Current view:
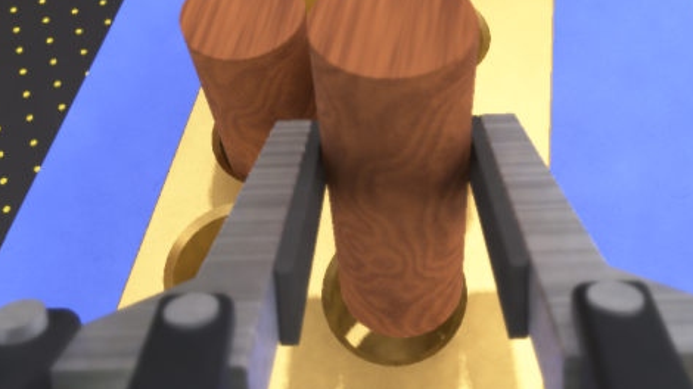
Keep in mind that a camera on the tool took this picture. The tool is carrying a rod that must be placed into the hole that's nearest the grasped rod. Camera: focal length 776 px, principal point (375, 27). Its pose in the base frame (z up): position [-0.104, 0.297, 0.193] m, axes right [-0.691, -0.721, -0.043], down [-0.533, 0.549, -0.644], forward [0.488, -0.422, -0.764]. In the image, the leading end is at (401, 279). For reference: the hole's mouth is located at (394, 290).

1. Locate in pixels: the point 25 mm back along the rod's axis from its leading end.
(398, 192)
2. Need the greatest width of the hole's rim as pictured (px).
129
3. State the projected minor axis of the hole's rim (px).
127
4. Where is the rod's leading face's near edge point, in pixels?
(404, 337)
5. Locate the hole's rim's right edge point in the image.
(458, 286)
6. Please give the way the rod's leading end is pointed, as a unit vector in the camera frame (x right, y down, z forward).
[0.04, 0.76, 0.65]
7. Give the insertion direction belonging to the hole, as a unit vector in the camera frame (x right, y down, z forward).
[0.04, 0.64, 0.76]
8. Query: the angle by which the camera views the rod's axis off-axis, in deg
32
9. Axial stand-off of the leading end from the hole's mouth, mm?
4.1 mm
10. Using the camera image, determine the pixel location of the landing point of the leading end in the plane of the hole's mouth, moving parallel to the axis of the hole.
(401, 288)
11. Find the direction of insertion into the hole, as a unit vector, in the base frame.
[0.00, 0.00, -1.00]
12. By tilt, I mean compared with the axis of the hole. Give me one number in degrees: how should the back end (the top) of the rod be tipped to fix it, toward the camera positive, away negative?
+10°
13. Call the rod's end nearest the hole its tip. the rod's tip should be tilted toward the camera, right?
no
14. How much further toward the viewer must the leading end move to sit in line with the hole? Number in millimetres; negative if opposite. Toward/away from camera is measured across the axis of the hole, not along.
0.3
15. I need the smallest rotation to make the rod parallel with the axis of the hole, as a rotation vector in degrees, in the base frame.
[-7, -7, 0]
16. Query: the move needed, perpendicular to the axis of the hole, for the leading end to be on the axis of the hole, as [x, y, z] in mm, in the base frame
[0.7, 1.2, 0.0]
